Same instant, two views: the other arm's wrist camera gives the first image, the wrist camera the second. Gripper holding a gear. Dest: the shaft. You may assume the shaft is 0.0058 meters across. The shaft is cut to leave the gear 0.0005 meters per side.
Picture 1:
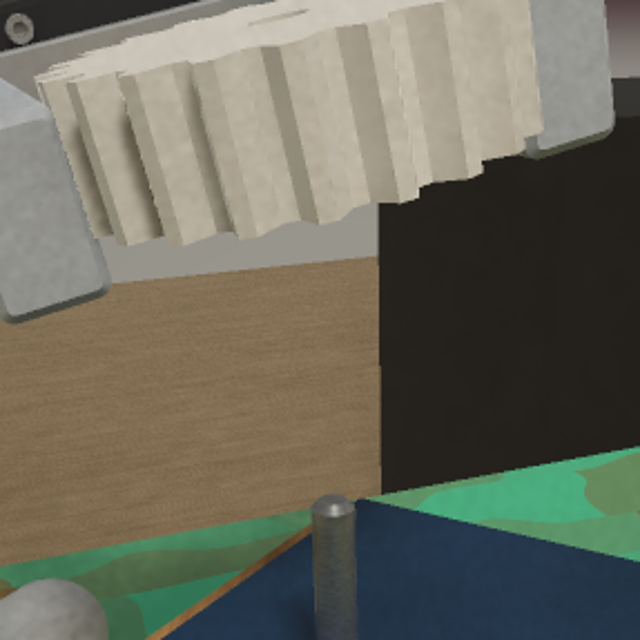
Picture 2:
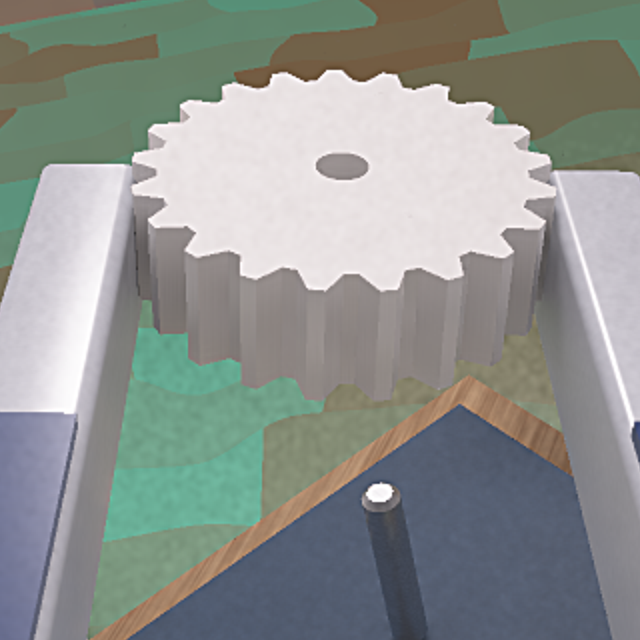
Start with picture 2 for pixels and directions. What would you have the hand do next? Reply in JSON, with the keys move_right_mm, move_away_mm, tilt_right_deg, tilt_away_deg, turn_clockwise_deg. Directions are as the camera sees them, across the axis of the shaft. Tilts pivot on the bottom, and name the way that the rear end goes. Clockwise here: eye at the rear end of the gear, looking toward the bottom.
{"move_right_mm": -0.9, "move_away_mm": 0.8, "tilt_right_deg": -12, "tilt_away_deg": 1, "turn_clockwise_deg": 0}
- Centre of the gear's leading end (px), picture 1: (311, 166)
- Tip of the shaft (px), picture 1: (332, 499)
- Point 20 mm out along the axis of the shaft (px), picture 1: (327, 350)
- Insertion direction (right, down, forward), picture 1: [0.01, 0.90, 0.44]
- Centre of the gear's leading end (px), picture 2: (338, 268)
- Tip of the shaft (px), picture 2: (379, 492)
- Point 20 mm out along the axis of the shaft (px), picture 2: (357, 390)
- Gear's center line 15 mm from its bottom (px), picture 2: (342, 170)
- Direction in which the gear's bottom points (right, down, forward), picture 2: [-0.01, 0.85, 0.52]
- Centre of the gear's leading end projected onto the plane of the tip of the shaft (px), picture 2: (386, 495)
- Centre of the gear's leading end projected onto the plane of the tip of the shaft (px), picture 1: (323, 498)
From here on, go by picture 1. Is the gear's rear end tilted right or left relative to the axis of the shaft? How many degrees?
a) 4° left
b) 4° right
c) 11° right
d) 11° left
d
